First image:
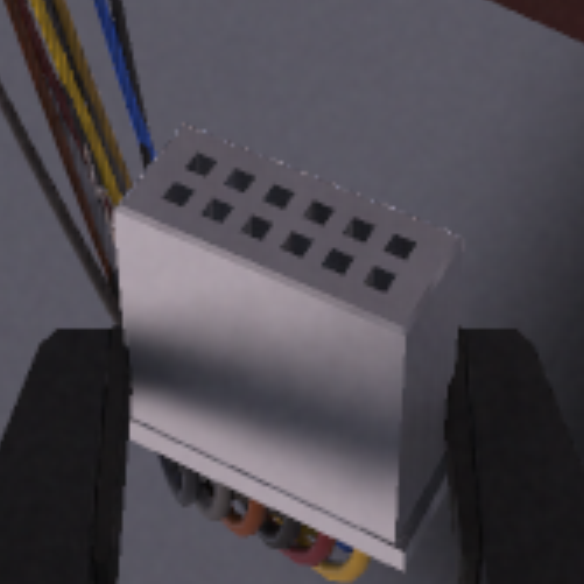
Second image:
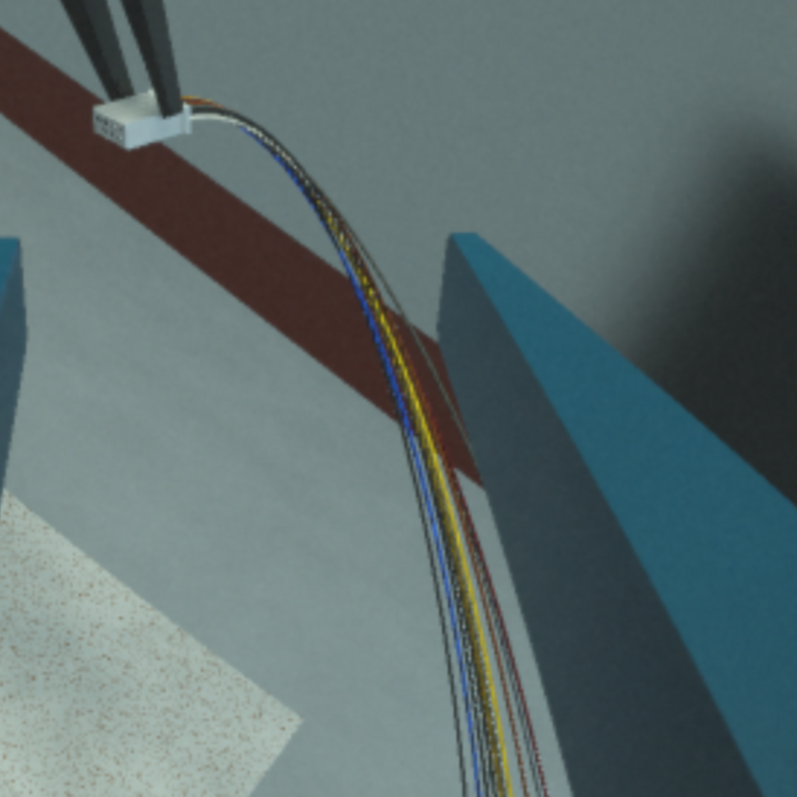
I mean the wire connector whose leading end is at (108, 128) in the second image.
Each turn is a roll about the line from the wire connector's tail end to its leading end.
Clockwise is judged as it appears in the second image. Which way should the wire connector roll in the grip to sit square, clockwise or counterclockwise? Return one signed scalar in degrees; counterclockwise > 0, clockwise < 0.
+29

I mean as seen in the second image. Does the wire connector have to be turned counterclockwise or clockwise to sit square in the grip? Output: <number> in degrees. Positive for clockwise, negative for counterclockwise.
-29
